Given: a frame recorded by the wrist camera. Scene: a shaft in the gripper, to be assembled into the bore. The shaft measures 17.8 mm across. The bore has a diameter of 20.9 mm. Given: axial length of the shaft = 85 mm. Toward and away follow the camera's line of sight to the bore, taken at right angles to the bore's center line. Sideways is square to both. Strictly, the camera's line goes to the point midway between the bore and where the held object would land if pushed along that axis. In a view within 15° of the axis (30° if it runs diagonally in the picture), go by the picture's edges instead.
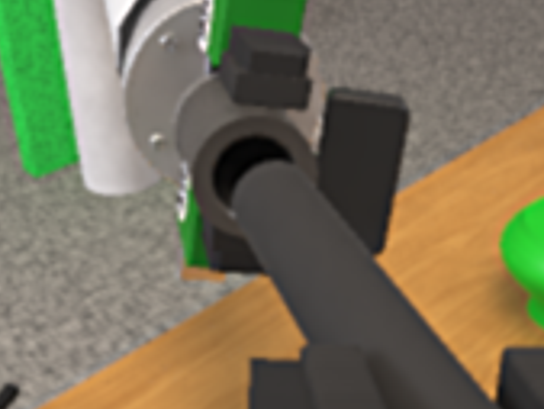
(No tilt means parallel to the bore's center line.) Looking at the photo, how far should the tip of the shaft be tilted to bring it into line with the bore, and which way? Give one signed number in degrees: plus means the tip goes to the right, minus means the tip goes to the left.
4.1°

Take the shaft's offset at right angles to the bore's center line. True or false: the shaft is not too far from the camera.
True

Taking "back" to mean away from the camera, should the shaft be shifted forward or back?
back

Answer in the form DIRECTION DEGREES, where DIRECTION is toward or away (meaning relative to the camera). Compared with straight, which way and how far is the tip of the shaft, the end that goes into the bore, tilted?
toward 7.4

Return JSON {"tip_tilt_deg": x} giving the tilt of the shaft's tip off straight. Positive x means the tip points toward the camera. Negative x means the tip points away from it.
{"tip_tilt_deg": 7.4}
